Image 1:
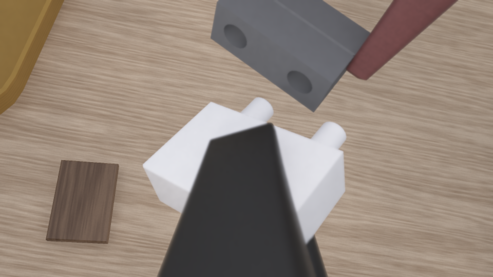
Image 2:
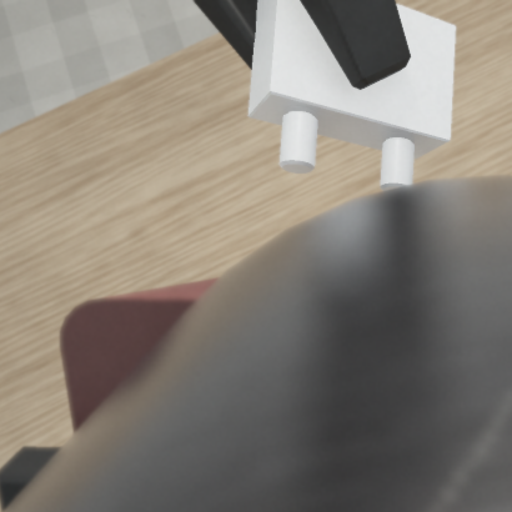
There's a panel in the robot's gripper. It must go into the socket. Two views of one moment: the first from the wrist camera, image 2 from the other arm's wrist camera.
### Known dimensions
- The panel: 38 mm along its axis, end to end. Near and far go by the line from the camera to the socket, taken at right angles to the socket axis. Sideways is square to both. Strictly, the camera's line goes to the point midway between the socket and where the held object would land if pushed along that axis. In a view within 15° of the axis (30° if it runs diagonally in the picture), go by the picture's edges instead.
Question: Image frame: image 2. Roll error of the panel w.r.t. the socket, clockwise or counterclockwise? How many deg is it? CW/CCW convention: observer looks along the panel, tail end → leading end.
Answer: counterclockwise, 28 deg
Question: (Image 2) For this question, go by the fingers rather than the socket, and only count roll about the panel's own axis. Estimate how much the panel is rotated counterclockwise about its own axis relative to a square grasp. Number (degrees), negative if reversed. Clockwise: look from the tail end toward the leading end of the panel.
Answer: -9
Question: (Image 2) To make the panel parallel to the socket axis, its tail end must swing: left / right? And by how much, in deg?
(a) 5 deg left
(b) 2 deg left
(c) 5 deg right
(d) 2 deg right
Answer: b
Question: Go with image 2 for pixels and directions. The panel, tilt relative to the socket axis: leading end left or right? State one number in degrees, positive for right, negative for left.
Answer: -2
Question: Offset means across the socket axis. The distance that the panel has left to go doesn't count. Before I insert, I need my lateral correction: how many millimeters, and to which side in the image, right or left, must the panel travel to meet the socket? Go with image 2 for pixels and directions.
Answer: 17 mm, right
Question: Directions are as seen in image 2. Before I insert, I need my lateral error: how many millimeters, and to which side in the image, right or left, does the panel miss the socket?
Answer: 17 mm, left
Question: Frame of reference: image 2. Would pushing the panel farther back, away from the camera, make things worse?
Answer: Yes
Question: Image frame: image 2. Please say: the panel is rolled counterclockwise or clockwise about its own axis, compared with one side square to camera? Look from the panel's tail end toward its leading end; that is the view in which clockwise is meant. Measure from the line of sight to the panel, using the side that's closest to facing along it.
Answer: counterclockwise
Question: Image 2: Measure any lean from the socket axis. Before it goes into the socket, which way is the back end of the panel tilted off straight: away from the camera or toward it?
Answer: The back end is tilted 3° toward the camera.
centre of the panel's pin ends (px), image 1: [298, 117]
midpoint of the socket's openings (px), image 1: [267, 59]
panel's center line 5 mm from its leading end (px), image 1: [288, 129]
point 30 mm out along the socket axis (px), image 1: [201, 129]
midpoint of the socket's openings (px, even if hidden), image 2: [431, 222]
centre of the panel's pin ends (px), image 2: [348, 180]
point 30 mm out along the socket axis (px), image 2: [431, 88]
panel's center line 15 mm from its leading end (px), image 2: [352, 112]
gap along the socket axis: 9 mm
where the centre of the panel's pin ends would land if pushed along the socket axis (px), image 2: [347, 222]
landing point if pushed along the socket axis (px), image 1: [315, 96]
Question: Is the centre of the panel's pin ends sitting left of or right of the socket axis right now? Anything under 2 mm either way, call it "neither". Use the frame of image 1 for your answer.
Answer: right
